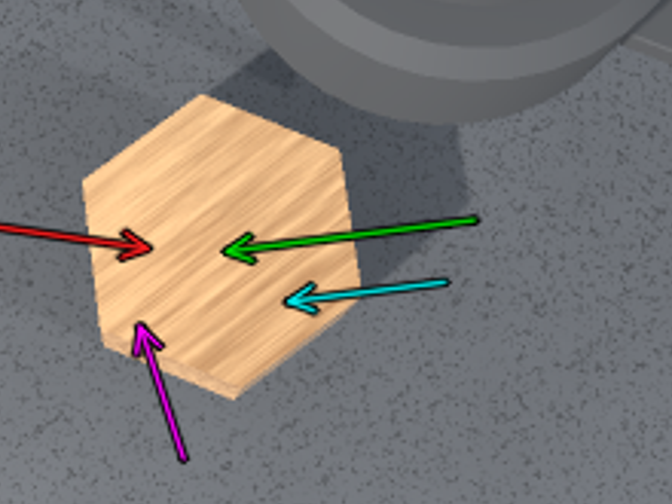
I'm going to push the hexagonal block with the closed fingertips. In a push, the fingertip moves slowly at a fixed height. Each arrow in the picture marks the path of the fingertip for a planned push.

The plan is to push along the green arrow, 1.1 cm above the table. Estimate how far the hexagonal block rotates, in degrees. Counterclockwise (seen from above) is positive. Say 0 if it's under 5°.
0
